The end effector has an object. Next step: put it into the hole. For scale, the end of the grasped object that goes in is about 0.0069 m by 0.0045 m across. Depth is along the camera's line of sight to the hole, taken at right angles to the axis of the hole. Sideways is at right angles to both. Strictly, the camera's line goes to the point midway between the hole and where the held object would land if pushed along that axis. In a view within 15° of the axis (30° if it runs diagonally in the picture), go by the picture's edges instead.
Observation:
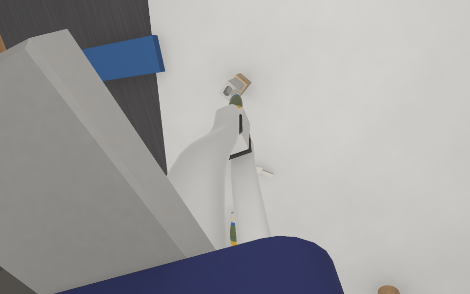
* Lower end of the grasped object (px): (235,91)
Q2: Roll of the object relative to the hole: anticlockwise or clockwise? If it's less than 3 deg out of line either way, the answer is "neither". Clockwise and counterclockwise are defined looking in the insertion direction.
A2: Clockwise
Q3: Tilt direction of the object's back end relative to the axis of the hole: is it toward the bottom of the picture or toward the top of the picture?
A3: Down
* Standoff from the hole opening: 1.1 mm
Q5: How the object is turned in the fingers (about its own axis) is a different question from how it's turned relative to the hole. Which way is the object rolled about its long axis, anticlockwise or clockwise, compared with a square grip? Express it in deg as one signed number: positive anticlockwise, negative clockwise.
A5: 0
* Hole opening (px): (227,91)
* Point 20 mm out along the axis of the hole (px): (219,95)
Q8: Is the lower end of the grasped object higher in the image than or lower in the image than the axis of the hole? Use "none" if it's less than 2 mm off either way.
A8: Lower
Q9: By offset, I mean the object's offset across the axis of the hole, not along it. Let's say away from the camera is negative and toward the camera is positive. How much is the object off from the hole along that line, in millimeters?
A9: +5.6 mm
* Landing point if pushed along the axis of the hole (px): (236,91)
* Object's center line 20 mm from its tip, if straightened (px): (227,96)
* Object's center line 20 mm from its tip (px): (235,101)
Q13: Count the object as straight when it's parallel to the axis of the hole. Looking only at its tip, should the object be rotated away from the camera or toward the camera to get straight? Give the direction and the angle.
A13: Toward the camera, 8°
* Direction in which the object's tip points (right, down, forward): [0.01, -0.51, 0.86]
